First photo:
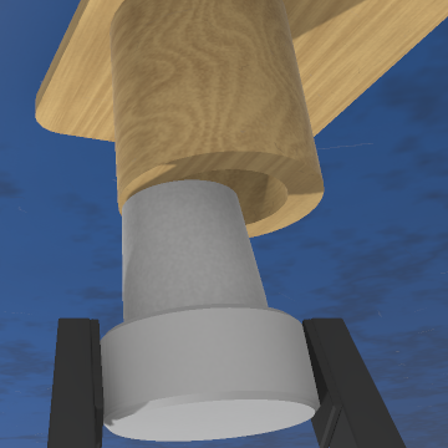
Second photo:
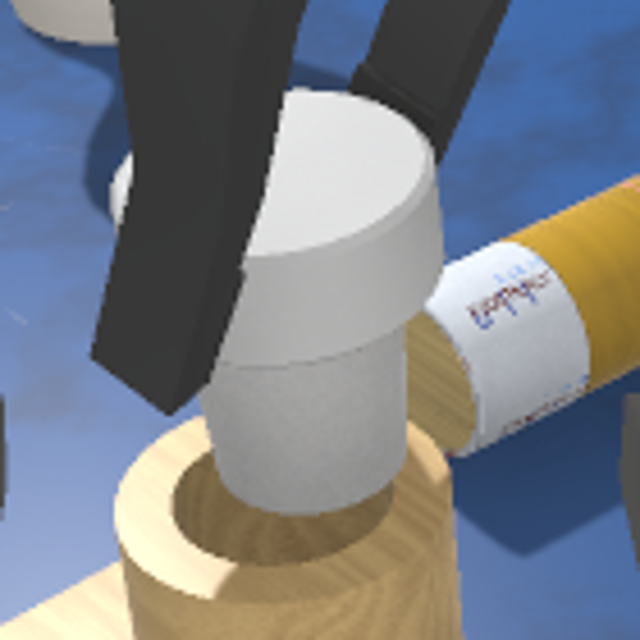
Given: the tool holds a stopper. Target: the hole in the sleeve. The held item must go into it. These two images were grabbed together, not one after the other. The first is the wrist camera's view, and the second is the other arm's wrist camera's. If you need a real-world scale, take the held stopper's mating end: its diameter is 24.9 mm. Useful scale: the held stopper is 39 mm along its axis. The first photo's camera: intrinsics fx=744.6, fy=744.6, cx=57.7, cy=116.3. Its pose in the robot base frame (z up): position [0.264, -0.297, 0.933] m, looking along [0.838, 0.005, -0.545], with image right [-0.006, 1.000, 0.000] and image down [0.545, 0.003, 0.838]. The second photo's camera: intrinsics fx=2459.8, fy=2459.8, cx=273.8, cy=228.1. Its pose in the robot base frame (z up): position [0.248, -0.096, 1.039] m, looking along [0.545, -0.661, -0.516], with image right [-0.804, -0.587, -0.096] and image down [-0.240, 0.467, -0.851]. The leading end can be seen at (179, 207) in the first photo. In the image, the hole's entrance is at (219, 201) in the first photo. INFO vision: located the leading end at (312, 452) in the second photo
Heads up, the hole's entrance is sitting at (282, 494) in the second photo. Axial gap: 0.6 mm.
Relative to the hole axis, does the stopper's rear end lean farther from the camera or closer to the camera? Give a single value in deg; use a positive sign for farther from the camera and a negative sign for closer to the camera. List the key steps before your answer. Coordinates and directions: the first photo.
If it were straight, the stopper would be seen about 64° from end-on
It's seen about 65° from end-on
Its rear end leans 65 - 64 = 1° farther from the camera, so its leading end points closer to the camera
Final answer: 1
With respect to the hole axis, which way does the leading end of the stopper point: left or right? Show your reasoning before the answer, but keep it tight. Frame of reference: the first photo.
Leading end at (179, 207)
30 mm back along its center line: (202, 368)
If it were straight, that would be at (195, 368)
The difference has a component of 7.5 px right
At about 6.02 px/mm, that's 7.5 / 6.02 = 1.2 mm
Its rear end leans asin(1.2 / 30) = 2° that way, so its leading end points left
Final answer: left
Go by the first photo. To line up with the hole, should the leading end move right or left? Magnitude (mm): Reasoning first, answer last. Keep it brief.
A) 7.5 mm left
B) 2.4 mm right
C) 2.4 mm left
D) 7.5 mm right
Leading end at (179, 207), hole at (219, 201)
Gap along the axis ≈ 0.6 mm
Pushed straight in, it lands at (179, 204)
Its miss has a component of 39.9 px left
Scale that way ≈ 5.35 px/mm
Offset = 39.9 / 5.35 = 7.5 mm
Final answer: D
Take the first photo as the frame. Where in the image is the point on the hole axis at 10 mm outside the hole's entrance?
(225, 251)
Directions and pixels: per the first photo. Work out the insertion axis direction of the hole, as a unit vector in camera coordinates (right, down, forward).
[0.00, -0.84, 0.55]
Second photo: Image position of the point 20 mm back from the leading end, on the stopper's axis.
(291, 310)
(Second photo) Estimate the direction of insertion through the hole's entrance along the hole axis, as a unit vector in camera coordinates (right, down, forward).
[0.10, 0.85, 0.52]
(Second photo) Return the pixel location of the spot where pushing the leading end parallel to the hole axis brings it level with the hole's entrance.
(312, 456)
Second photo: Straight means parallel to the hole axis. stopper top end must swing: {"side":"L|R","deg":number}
{"side":"R","deg":2}
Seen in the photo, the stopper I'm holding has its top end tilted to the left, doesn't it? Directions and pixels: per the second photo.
Yes
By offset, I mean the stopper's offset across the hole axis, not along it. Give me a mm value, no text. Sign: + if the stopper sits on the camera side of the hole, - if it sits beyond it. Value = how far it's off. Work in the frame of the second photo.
-6.4
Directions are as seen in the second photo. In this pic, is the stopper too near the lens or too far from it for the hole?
Too far
